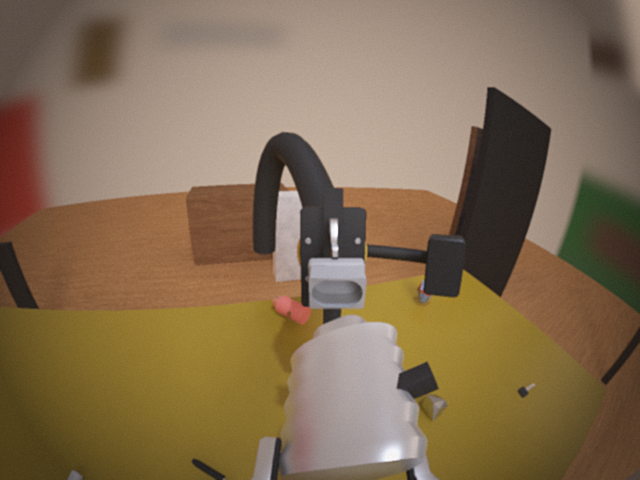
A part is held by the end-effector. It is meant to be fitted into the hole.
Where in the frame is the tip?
(340, 331)
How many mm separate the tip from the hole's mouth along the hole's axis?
27.8 mm
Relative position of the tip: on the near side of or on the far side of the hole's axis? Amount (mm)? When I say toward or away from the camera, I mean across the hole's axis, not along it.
far side, 5.4 mm
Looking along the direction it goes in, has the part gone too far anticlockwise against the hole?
Yes
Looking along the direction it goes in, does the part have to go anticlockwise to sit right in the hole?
No
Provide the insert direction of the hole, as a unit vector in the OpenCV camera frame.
[0.02, -0.39, 0.92]
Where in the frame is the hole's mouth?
(337, 294)
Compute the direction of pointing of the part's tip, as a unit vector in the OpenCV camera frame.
[0.02, -0.39, 0.92]
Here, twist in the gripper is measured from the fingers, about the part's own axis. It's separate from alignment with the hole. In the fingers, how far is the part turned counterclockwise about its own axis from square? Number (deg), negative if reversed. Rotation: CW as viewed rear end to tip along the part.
30
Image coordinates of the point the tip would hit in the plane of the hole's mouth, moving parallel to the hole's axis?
(338, 300)
